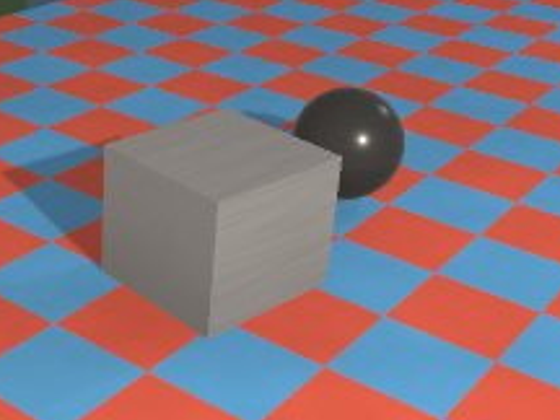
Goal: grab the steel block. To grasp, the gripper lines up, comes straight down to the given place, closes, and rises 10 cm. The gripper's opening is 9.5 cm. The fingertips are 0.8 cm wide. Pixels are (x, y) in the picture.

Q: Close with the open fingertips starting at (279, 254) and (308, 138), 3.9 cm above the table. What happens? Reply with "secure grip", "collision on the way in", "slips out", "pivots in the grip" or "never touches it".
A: slips out
